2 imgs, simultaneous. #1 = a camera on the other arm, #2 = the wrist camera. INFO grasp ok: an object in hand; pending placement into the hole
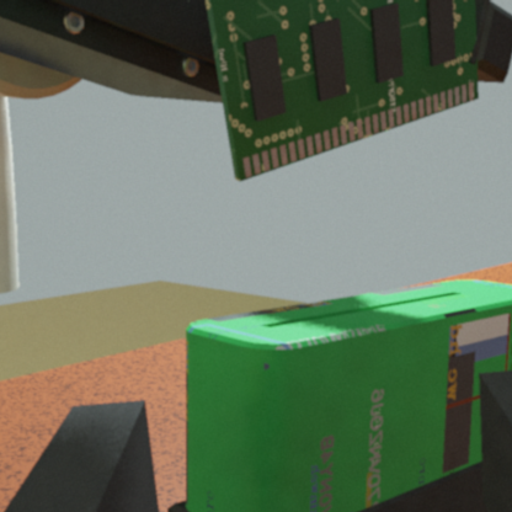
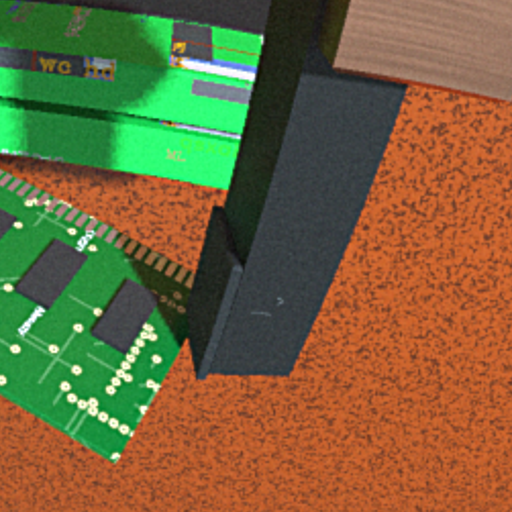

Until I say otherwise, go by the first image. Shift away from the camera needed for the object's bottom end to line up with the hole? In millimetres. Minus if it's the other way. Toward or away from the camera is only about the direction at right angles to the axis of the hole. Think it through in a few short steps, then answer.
The first image: leading end at (366, 136), hole at (372, 307)
The second image: leading end at (67, 206), hole at (122, 118)
Let g be the gap along the axis, d the offset away from the first image's camera, and s the offset to the right in the first image
s ≈ -2.5 mm
In the first image it looks 33.3 mm out along the axis: 0.98 g + 0.18 d = 33.3
In the second image it looks 17.9 mm out along the axis: 0.44 g - 0.64 d + 0.63 s = 17.9
Solving: g = 35.1 mm, d = -6.3 mm
So: +6.3
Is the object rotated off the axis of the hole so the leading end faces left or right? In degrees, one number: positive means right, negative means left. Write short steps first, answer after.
Leading end at (366, 136)
20 mm back along its center line: (356, 32)
If it were straight, that would be at (370, 30)
The difference has a component of 13.1 px left
At about 5.32 px/mm, that's 13.1 / 5.32 = 2.5 mm
Its back end leans asin(2.5 / 20) = 7° that way, so its leading end points right
So: +7
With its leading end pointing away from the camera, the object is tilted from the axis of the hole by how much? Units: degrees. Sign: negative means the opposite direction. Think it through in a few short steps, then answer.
If it were straight, the object would be seen about 90° from end-on
It's seen about 73° from end-on
Its back end leans 90 - 73 = 17° toward the camera, so its leading end points away from the camera
So: +17
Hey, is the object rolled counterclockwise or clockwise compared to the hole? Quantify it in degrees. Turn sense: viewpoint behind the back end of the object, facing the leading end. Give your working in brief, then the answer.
Across its leading end, its midline runs from (242, 179) to (472, 99)
Matched to the hole, that would run from (259, 184) to (454, 97)
So it's rolled about 10° clockwise
So: 10° clockwise
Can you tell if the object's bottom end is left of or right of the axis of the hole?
Left
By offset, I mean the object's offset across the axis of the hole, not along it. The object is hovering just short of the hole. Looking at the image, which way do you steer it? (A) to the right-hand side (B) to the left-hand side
A
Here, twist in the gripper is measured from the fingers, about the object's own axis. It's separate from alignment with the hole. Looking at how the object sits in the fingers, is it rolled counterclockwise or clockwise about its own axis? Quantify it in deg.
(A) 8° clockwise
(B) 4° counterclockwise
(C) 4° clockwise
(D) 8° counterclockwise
A
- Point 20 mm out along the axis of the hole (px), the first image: (376, 211)
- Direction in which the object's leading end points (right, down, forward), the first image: [0.12, 0.88, 0.46]
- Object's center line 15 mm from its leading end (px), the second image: (26, 254)
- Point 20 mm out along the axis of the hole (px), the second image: (112, 161)
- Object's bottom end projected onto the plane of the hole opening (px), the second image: (93, 122)
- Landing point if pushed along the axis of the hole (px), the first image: (360, 312)
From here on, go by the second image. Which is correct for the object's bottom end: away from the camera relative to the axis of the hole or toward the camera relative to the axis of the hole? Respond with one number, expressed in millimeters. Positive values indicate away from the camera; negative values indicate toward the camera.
+3.0
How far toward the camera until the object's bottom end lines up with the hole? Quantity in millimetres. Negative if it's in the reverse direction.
+3.0
